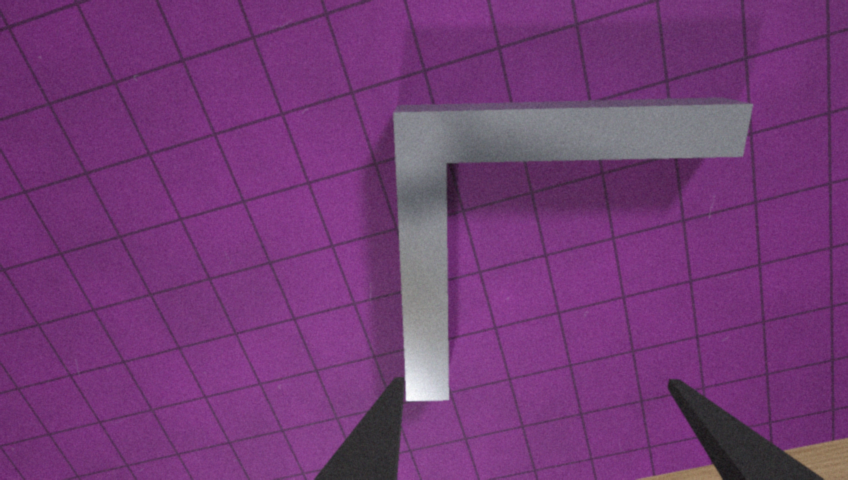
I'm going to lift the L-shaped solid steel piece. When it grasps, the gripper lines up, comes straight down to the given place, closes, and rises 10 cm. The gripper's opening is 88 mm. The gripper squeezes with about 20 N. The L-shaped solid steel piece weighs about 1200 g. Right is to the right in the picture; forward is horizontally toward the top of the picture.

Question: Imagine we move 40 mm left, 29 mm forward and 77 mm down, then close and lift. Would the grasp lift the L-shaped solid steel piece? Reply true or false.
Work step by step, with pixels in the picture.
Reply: Open fingertips: (325, 223) and (518, 223)
Their height above the table: 30 mm
Way in: clear.
Between the pads: nothing. They close 5 mm short of it.
Answer: false

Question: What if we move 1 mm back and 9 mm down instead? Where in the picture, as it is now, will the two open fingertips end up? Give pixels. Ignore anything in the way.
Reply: (406, 366) and (657, 368)

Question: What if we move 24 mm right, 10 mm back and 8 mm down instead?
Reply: (472, 391) and (722, 393)

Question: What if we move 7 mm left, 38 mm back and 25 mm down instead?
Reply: (392, 420) and (609, 422)

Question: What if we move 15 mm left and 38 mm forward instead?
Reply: (353, 278) and (638, 279)

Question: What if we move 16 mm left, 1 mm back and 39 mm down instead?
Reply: (371, 323) and (588, 324)

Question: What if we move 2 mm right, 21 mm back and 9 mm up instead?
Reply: (408, 449) and (673, 452)

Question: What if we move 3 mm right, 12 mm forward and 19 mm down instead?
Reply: (415, 322) and (660, 323)
